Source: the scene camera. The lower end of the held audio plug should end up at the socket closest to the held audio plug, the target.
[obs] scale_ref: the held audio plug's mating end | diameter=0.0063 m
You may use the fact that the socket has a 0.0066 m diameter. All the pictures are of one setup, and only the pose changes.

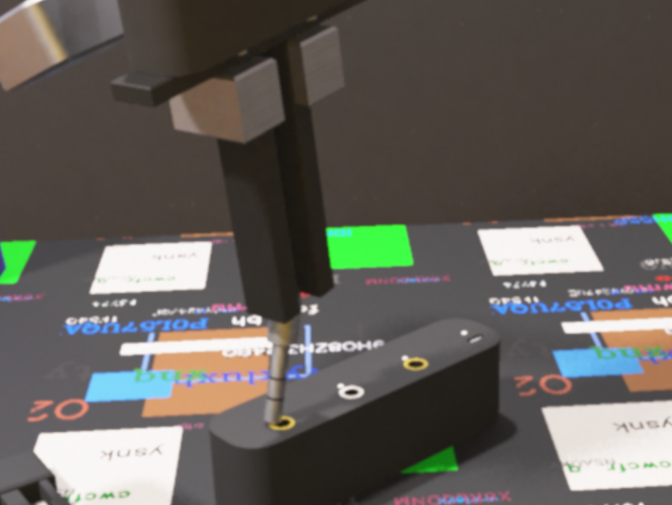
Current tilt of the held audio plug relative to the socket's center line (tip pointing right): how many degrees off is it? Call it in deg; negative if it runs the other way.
-10

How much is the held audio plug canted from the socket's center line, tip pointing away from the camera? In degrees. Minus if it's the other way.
-10

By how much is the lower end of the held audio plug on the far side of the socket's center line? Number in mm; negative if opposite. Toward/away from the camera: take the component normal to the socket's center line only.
0

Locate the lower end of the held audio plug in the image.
(272, 422)

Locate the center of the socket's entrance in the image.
(281, 423)

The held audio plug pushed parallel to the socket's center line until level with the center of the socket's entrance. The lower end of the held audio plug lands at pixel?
(272, 424)

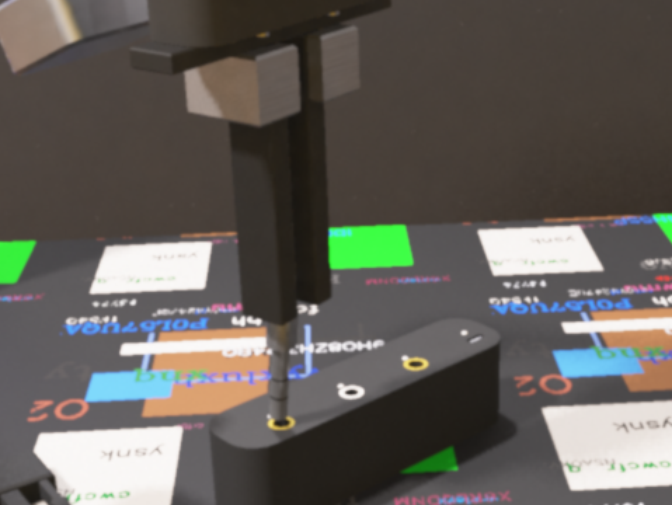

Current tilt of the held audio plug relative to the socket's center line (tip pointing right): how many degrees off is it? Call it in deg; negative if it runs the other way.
-5

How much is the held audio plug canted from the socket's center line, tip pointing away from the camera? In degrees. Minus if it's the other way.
4

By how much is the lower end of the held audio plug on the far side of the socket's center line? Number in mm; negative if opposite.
-1

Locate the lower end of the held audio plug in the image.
(278, 417)

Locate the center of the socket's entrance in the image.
(281, 423)

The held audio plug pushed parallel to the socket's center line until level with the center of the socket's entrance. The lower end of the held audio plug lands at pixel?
(278, 425)

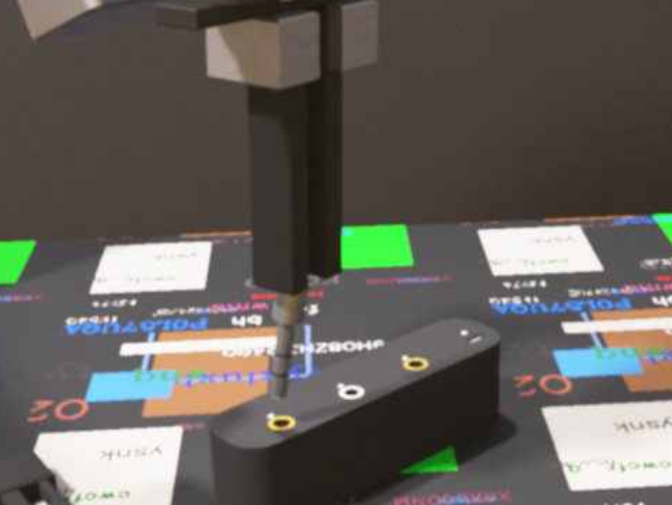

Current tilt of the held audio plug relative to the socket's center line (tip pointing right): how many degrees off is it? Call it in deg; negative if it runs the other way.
-10

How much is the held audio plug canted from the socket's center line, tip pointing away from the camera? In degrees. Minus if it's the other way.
-1

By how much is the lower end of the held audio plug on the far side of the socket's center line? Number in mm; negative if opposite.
-1

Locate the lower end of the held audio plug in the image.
(277, 396)

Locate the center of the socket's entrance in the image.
(281, 423)

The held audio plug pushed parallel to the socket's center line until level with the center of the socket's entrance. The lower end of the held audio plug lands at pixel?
(279, 424)

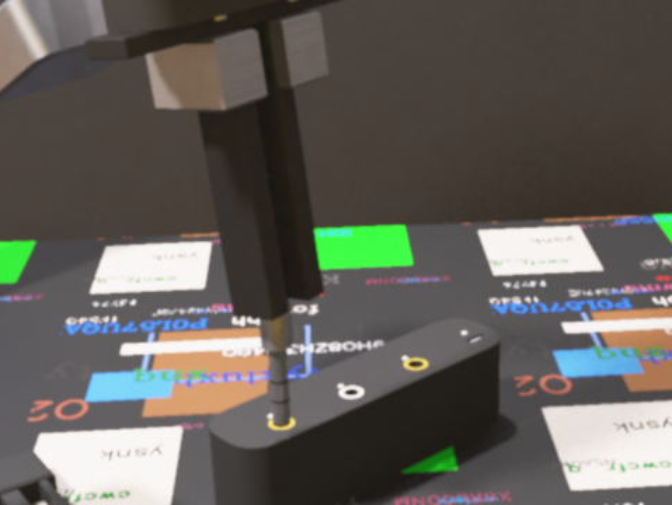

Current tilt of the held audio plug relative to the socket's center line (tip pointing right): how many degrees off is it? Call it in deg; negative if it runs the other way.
0

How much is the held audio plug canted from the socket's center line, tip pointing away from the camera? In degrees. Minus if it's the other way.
0

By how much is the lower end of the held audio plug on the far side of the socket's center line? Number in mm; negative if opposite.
-11

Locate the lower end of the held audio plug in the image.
(281, 422)

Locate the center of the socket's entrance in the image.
(281, 423)

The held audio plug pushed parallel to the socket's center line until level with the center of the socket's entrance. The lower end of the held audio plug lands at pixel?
(282, 438)

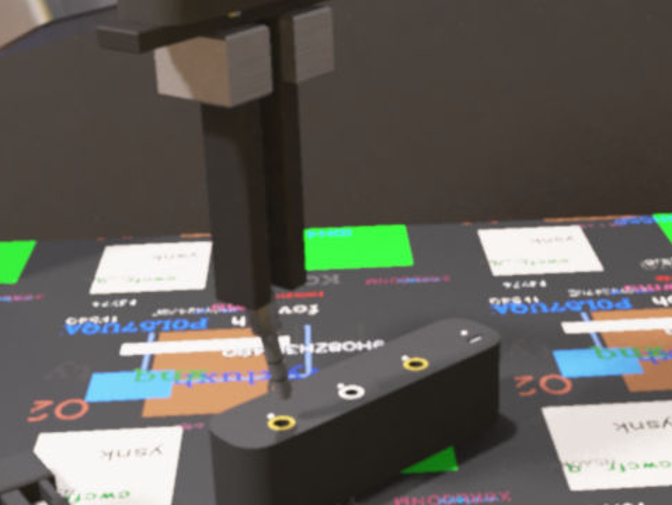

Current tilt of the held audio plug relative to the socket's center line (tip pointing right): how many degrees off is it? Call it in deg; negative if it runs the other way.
9

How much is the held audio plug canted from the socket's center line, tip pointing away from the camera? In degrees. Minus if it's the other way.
9

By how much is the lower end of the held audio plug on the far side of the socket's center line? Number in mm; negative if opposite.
1

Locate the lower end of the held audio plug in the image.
(284, 396)

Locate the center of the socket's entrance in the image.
(281, 423)

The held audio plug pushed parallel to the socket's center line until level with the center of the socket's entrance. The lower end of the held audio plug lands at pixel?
(286, 421)

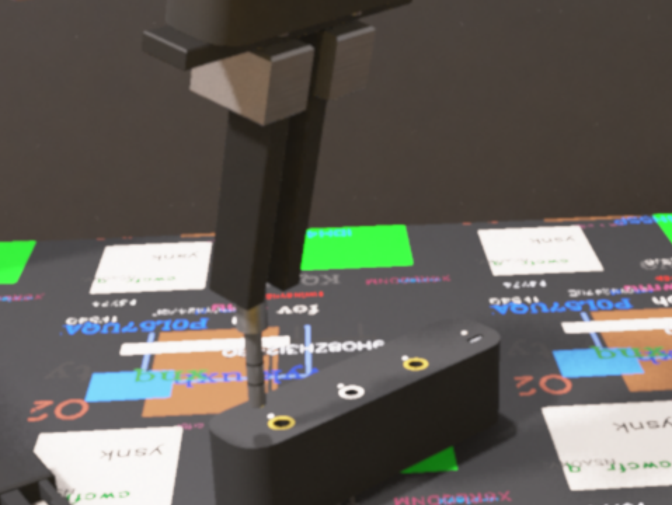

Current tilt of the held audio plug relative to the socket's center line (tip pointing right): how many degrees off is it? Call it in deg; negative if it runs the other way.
0

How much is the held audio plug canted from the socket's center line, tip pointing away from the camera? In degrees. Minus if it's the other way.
0

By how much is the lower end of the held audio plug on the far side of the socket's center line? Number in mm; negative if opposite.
-5

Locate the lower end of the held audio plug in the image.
(257, 405)

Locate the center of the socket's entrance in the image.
(281, 423)

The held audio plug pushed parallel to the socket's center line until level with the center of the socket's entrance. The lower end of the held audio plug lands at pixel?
(259, 432)
